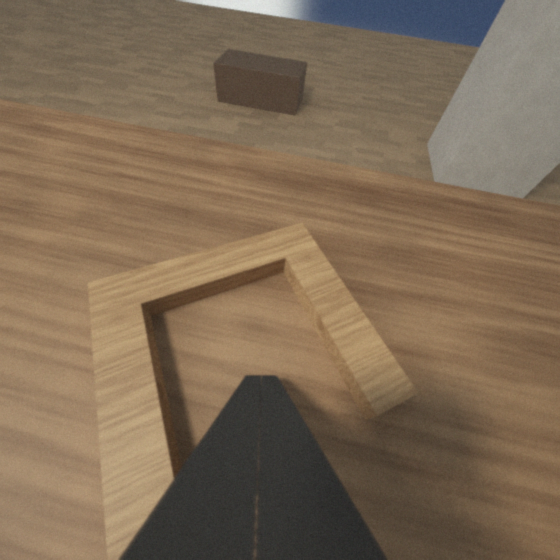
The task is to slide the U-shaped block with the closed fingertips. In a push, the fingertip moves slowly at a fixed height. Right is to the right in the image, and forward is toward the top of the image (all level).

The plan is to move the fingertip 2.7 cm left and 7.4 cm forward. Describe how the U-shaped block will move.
It slides along with almost no turn.

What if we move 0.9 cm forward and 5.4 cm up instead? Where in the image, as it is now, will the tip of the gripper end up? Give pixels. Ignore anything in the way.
(263, 316)
